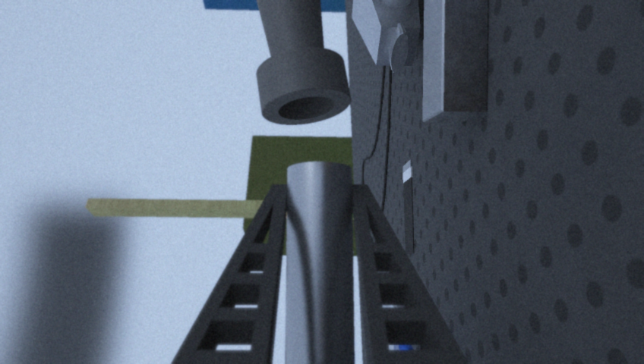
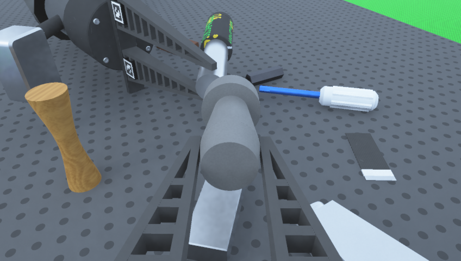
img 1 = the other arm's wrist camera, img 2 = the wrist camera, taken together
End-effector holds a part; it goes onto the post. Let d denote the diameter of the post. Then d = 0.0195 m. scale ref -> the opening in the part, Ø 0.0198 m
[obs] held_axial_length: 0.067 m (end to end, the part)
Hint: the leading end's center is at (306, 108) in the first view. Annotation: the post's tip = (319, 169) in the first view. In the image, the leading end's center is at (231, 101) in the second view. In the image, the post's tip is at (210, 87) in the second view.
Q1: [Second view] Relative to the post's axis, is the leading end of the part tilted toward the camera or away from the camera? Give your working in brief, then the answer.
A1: Leading end at (231, 101)
50 mm back along its center line: (230, 145)
If it were straight, that would be at (229, 160)
The difference has a component of 14.3 px toward the camera
At about 1.8 px/mm, that's 14.3 / 1.8 = 7.9 mm
Its tail end leans asin(7.9 / 50) = 9° that way, so its leading end points away from the camera
So: away
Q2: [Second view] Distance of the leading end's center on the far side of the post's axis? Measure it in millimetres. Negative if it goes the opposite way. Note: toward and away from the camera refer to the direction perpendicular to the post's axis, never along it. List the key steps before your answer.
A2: The second view: leading end at (231, 101), post at (210, 87)
The first view: leading end at (306, 108), post at (319, 169)
Let g be the gap along the axis, d the offset away from the second view's camera, and s the offset to the right in the second view
s ≈ 13.1 mm
In the second view it looks 5.7 mm out along the axis: 0.47 g + 0.88 d - 0.06 s = 5.7
In the first view it looks 20.9 mm out along the axis: 0.97 g + 0.02 d - 0.22 s = 20.9
Solving: g = 24.6 mm, d = -5.8 mm
So: -5.8
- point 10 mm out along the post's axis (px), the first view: (319, 137)
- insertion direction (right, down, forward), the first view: [0.00, 0.98, -0.19]
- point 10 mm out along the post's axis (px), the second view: (209, 95)
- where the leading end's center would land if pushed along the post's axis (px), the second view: (231, 81)
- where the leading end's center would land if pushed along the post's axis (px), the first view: (306, 178)
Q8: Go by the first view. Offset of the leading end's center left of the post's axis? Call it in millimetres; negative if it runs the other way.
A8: 4.3
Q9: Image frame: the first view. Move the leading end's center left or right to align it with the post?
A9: right
